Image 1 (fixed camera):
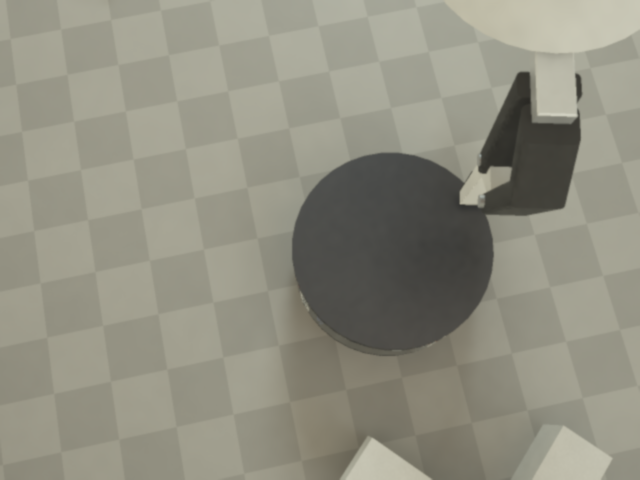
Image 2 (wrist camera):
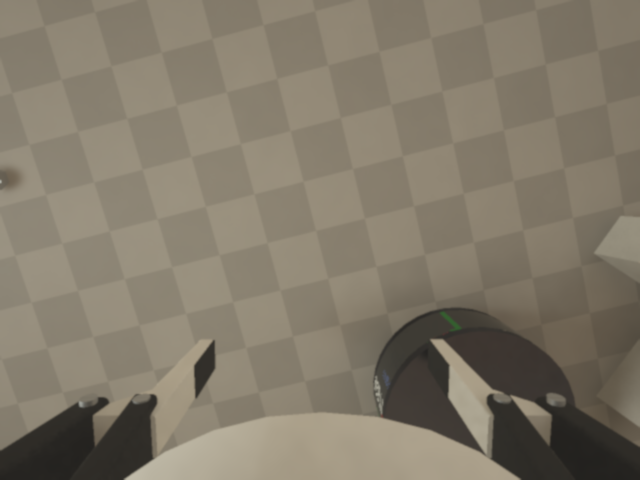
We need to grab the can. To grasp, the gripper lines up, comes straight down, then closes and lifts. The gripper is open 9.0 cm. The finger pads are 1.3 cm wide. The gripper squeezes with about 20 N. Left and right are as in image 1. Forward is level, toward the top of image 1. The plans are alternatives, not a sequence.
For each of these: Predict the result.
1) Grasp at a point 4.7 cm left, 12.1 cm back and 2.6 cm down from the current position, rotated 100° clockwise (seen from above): The fingers miss it, and close on air.
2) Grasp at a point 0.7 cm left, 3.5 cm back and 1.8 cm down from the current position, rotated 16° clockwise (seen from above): A finger hits the can on the way in.
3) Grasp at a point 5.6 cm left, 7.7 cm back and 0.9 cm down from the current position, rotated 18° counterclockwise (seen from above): It's held firmly, and lifts cleanly.
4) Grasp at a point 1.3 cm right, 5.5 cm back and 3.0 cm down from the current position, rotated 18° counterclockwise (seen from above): The fingers miss it, and close on air.
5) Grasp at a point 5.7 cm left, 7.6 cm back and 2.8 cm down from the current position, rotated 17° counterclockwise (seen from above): It's held firmly, and lifts cleanly.
